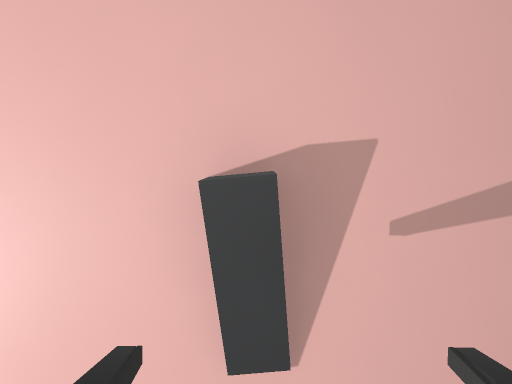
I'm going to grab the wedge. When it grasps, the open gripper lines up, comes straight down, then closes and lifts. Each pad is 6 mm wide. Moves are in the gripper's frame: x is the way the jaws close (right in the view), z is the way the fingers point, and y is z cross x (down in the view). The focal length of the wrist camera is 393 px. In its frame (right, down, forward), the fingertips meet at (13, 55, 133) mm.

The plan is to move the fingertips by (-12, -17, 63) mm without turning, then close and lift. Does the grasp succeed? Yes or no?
Yes

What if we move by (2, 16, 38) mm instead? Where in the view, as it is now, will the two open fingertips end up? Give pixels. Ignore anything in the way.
(173, 344) and (408, 345)
